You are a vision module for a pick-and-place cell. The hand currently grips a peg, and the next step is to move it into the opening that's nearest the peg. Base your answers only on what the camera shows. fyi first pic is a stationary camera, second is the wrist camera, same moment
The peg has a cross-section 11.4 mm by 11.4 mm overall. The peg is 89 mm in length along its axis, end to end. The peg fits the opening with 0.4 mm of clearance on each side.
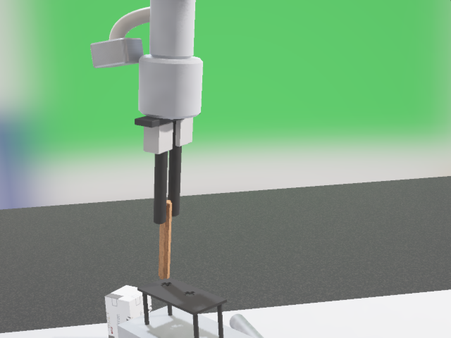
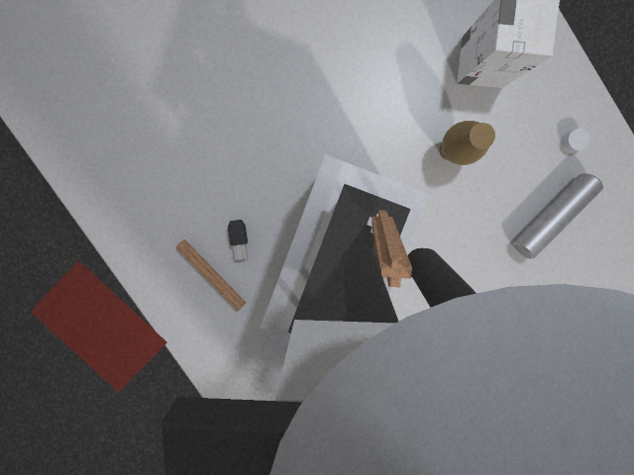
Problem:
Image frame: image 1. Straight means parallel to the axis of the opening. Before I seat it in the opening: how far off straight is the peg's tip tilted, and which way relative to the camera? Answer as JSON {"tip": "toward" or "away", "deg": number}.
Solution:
{"tip": "away", "deg": 11.5}

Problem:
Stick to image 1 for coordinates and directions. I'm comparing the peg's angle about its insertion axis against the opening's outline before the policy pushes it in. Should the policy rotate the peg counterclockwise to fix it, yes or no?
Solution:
No.

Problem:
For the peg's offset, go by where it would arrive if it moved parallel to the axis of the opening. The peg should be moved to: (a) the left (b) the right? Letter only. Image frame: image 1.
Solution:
b

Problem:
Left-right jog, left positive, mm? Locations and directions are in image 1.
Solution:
-1.7 mm

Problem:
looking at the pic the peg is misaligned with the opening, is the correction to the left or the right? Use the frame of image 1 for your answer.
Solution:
to the right

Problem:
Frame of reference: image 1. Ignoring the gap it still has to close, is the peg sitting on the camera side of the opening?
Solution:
No

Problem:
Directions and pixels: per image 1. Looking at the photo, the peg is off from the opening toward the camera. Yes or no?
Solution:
No

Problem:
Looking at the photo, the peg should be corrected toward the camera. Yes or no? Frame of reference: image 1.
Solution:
Yes

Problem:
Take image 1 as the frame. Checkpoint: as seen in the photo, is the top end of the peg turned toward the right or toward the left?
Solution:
right

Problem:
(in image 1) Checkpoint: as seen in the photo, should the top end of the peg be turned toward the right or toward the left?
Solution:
left
